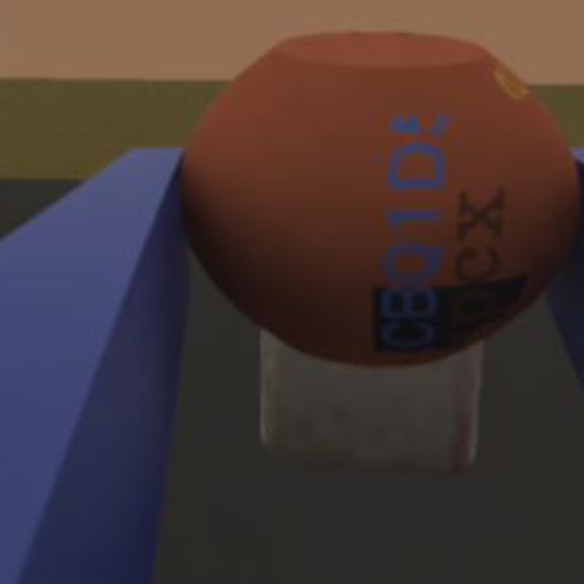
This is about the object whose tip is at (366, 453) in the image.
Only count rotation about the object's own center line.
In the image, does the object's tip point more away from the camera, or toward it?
Away

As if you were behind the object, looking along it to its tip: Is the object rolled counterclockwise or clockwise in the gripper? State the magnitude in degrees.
10° clockwise
